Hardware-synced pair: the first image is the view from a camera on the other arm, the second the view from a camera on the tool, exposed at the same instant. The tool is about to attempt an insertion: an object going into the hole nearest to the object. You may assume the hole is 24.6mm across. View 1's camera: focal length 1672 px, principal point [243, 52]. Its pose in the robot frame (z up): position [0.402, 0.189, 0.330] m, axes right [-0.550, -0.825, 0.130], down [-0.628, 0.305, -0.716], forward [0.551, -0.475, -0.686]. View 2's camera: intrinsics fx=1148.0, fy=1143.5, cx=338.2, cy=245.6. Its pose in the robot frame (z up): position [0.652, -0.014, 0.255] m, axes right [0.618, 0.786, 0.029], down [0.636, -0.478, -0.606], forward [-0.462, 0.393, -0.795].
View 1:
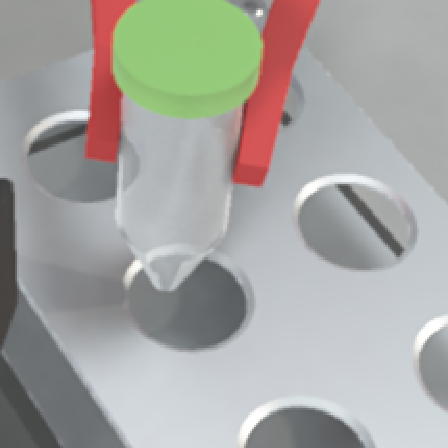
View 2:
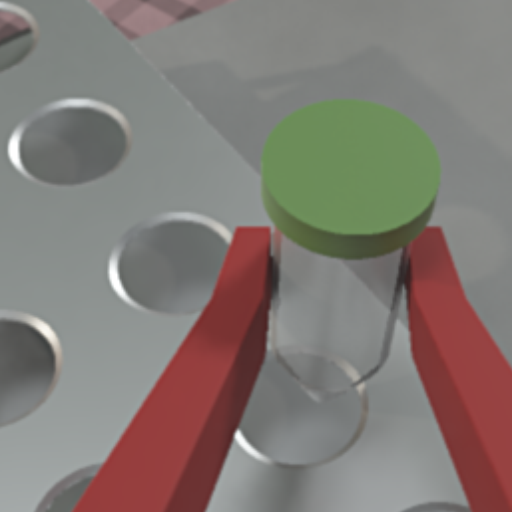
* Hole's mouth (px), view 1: [188, 296]
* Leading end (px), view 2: [324, 390]
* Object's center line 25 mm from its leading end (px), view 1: [173, 197]
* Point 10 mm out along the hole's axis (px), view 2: [297, 377]
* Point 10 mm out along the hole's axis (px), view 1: [193, 265]
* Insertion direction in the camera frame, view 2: [-0.03, 0.61, 0.80]
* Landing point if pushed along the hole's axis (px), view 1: [163, 294]
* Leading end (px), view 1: [166, 280]
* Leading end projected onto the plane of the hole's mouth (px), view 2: [323, 402]
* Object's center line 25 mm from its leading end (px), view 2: [332, 318]
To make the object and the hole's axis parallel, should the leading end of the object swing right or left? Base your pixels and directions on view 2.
Right
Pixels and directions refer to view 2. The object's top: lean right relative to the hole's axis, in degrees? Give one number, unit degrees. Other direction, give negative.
2
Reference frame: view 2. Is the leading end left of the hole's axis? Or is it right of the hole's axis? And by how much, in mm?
5.0 mm right
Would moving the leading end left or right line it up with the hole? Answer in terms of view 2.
Left
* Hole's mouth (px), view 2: [297, 404]
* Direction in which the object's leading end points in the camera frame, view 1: [-0.09, 0.72, 0.68]
